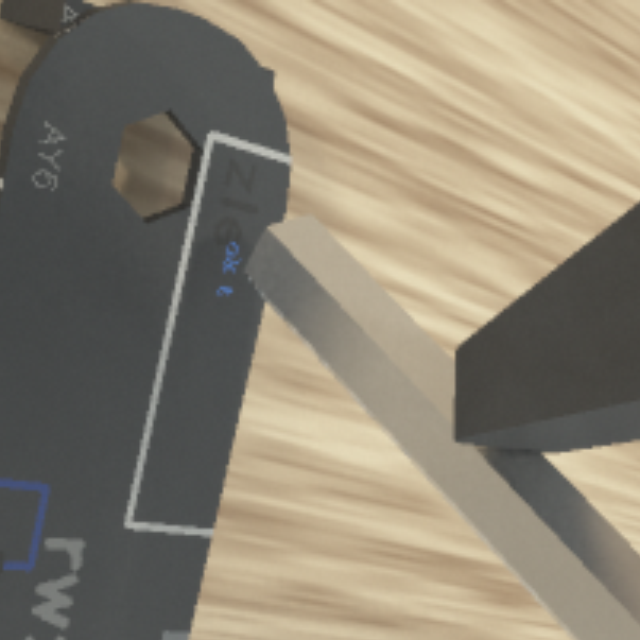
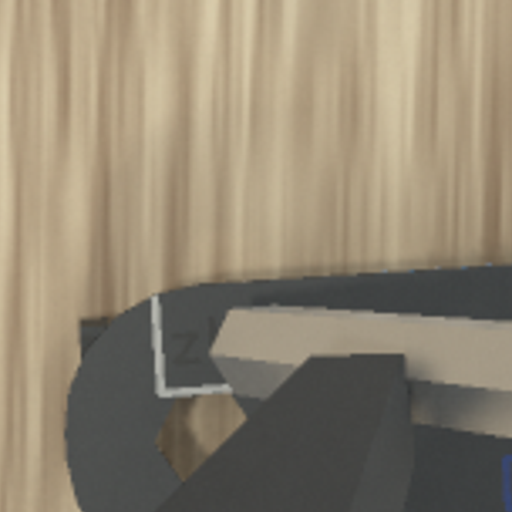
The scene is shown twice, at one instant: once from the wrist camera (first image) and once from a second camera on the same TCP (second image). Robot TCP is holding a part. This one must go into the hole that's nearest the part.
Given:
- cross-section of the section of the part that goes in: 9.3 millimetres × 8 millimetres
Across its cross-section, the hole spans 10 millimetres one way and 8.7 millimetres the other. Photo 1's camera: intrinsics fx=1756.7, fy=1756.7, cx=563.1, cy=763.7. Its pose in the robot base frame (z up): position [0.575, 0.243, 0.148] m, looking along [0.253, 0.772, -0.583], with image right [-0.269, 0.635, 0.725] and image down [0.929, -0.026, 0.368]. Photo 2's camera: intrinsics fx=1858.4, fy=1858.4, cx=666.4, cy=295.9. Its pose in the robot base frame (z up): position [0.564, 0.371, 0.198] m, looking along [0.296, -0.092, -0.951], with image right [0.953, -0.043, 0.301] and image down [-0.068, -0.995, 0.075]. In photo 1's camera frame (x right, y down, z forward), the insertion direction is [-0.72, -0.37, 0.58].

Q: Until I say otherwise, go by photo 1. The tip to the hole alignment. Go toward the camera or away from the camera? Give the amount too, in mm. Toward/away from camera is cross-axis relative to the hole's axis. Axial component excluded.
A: Toward, 9.4 mm
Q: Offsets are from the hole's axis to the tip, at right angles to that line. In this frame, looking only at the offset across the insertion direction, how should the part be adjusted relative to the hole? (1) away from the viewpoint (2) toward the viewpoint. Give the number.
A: 2
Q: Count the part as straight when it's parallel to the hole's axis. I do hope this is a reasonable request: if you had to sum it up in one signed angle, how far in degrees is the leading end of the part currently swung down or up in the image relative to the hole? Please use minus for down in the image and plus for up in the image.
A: +21°
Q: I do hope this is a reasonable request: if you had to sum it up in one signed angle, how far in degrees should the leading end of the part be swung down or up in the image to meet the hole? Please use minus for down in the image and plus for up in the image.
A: -21°
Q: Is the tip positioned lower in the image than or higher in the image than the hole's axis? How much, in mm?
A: Lower, 4.1 mm
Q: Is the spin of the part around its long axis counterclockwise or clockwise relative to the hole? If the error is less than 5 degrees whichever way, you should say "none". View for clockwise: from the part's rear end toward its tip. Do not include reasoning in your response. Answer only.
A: none
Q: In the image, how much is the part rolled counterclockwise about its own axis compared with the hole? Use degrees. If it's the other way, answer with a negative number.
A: -1
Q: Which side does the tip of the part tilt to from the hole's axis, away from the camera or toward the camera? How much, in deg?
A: Toward, 1 degree
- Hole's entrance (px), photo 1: [158, 167]
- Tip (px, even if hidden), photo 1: [284, 254]
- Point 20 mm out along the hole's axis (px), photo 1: [301, 208]
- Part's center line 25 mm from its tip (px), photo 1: [437, 417]
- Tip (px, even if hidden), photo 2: [252, 349]
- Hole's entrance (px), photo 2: [206, 438]
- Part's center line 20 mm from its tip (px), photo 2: [356, 361]
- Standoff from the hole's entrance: 8.1 mm
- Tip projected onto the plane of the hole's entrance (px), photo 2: [244, 340]
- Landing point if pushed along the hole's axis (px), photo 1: [230, 237]
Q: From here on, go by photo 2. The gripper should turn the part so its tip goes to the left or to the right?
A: So the tip goes to the right.
